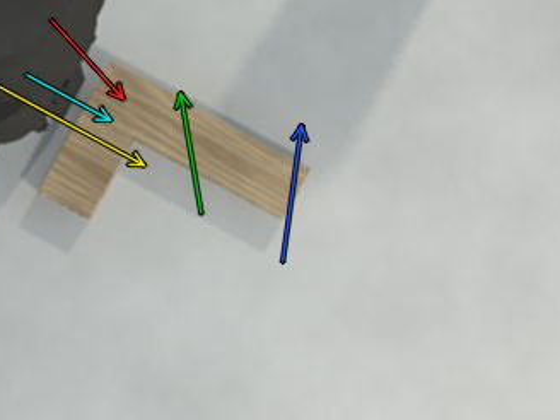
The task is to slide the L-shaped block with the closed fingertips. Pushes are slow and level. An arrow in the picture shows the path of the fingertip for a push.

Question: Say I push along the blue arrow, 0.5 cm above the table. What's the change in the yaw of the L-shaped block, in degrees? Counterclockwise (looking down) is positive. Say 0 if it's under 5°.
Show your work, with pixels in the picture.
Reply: The push goes from (282, 261) to (301, 126).
In the picture, it goes mostly up.
The center of mass is at (165, 148).
The push's line passes right of the center of mass.
Pushing up, right of the center of mass, turns it counterclockwise.
Answer: 38
